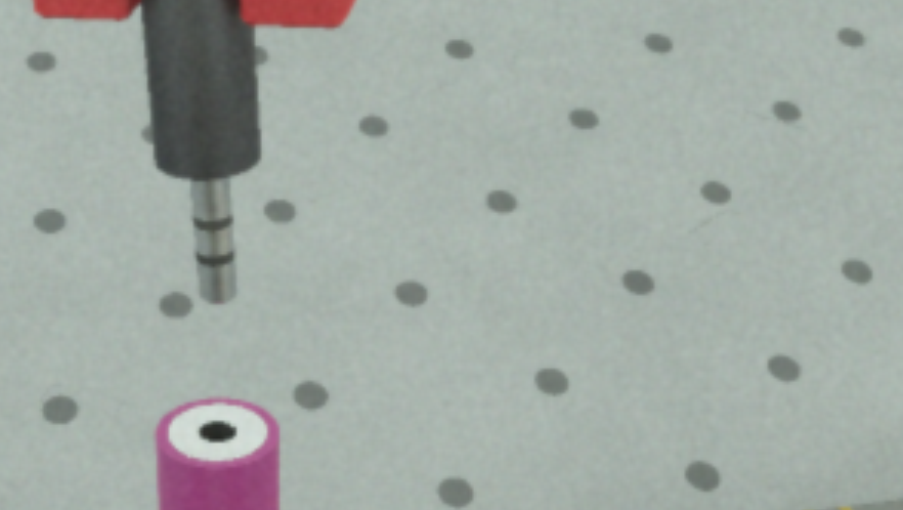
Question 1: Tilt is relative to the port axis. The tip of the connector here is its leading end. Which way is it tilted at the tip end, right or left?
right
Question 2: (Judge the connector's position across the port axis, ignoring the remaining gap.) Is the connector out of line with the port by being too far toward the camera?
Yes
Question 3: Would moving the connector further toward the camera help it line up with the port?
No
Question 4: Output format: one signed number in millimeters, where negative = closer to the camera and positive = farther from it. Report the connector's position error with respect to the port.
-2.2
